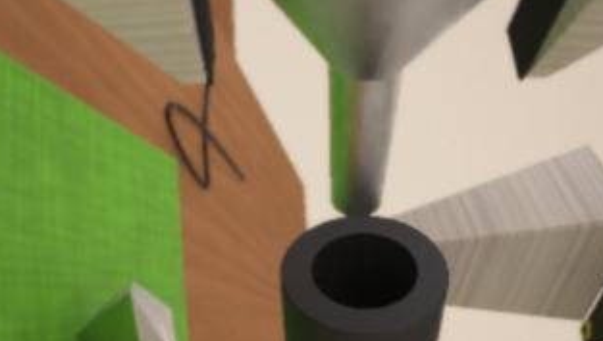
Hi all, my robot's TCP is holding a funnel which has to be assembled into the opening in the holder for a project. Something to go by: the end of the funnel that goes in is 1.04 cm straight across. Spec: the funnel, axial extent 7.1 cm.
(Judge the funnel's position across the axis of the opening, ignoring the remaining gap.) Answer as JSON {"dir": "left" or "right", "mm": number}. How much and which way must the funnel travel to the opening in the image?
{"dir": "right", "mm": 1.9}
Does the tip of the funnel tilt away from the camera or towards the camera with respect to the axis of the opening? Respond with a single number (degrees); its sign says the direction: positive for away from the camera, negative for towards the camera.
6
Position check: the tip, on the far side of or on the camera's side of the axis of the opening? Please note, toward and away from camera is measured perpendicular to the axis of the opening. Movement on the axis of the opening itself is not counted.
Far side
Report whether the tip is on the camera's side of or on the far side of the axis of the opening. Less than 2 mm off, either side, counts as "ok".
Far side
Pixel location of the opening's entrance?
(364, 269)
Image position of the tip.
(356, 198)
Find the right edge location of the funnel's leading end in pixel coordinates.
(381, 200)
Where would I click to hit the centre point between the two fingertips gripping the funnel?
(367, 54)
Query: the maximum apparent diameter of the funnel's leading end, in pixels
52 px
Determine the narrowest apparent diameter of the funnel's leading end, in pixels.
36 px
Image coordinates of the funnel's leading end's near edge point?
(355, 217)
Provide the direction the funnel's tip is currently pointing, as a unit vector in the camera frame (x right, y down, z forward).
[0.03, 0.67, 0.74]
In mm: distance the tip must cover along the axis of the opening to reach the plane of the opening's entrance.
9.5 mm
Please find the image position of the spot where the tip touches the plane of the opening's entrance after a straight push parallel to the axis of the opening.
(354, 241)
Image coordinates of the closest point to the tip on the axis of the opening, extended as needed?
(366, 225)
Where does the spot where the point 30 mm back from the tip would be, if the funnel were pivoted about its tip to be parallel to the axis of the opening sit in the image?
(358, 27)
